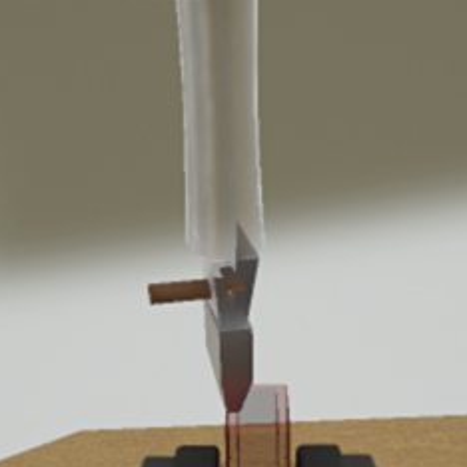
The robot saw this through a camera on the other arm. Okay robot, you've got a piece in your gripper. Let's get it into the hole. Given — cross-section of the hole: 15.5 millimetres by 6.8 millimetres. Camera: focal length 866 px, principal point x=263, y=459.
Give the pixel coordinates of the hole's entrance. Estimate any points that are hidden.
x=257, y=406
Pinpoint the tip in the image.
x=230, y=404
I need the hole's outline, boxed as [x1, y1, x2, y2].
[236, 388, 278, 427]
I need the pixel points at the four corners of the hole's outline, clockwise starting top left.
x=238, y=388, x=276, y=388, x=278, y=427, x=236, y=427
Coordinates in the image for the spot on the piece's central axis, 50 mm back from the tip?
x=219, y=87
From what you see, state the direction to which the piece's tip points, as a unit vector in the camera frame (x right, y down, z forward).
[0.01, 0.83, 0.56]
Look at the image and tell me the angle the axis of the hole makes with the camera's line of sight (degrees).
65 degrees
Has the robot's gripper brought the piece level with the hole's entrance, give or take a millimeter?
yes
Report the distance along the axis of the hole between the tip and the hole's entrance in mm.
0.4 mm
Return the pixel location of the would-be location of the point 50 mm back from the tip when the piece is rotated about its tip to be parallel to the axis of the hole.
x=222, y=82
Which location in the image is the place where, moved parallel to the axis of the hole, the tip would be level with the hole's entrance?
x=230, y=406
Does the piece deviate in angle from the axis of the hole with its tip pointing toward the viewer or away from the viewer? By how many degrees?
away, 5 degrees
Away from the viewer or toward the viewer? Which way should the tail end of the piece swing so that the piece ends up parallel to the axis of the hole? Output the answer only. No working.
away
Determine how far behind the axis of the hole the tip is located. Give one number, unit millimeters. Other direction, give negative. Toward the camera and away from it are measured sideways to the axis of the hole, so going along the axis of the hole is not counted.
0.5
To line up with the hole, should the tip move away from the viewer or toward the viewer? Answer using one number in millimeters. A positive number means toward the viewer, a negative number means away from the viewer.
0.5
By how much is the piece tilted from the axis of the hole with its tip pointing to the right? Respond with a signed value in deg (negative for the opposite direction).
0
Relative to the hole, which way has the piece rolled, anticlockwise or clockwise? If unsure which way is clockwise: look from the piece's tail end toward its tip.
anticlockwise
